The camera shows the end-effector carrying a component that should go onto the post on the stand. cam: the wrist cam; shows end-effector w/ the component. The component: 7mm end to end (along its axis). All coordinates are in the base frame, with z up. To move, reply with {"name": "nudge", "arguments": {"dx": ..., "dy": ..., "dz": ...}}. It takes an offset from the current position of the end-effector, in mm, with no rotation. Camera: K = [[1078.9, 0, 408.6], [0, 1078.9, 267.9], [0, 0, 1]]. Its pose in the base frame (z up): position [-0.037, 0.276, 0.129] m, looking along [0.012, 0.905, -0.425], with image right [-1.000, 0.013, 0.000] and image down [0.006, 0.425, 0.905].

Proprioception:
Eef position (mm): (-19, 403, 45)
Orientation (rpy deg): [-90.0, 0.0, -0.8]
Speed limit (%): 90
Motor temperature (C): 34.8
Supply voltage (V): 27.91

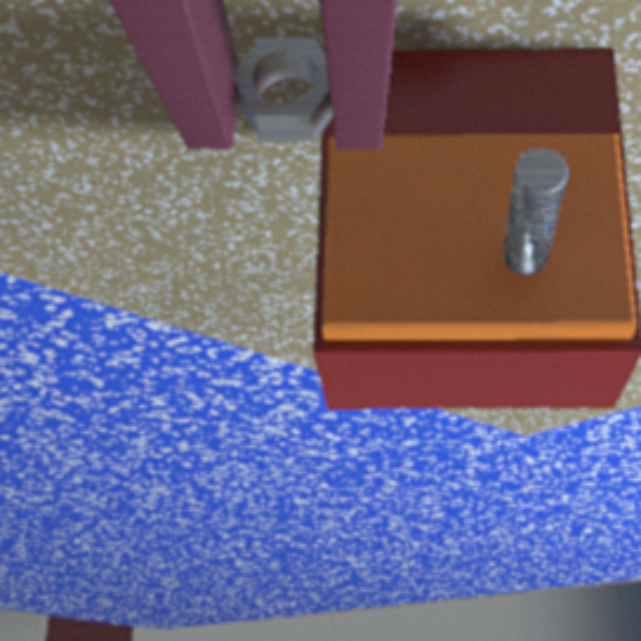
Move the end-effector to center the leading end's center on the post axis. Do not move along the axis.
{"name": "nudge", "arguments": {"dx": -36, "dy": 0, "dz": 6}}
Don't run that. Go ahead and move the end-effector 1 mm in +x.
{"name": "nudge", "arguments": {"dx": 1, "dy": 0, "dz": 0}}
